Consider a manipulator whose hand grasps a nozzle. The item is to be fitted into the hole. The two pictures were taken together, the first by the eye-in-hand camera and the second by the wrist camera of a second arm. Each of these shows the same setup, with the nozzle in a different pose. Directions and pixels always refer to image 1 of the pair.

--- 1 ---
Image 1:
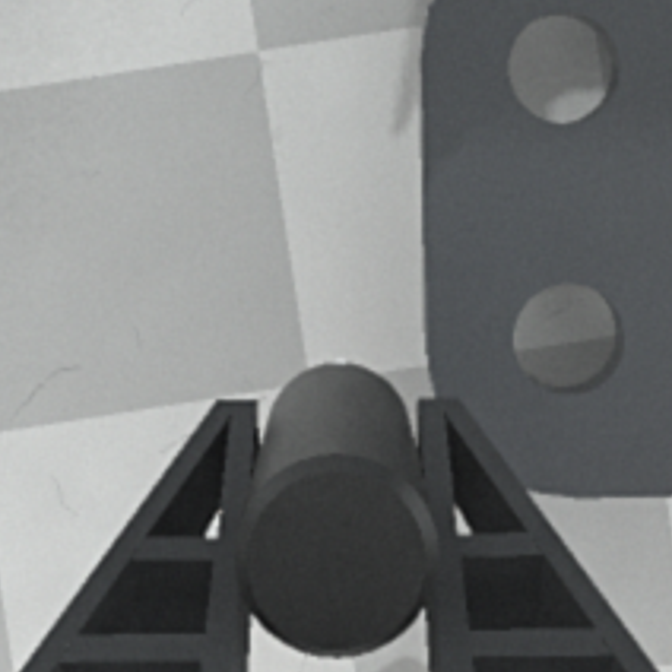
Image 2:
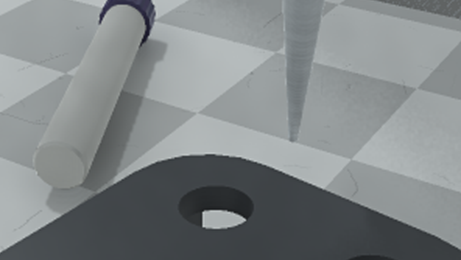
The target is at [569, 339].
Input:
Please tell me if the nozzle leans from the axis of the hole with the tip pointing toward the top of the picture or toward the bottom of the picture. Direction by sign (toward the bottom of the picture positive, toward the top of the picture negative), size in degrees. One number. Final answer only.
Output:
0.0
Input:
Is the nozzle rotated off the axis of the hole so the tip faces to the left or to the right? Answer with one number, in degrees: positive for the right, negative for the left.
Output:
0.0

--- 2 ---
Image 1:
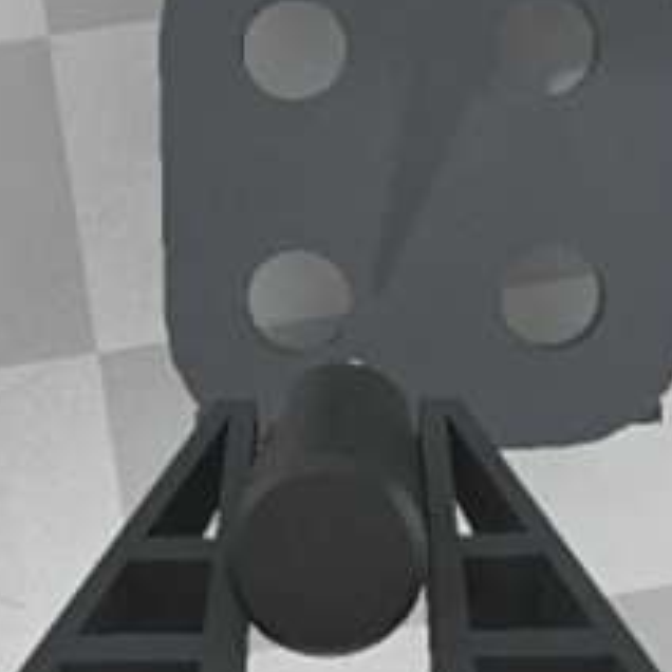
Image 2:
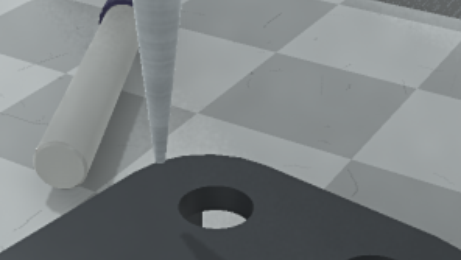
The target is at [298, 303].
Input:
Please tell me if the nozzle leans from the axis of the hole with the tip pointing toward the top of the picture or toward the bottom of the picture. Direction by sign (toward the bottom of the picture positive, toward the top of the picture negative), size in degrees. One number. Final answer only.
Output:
-0.1
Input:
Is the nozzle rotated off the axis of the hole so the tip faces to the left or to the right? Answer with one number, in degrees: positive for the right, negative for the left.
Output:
+1.9
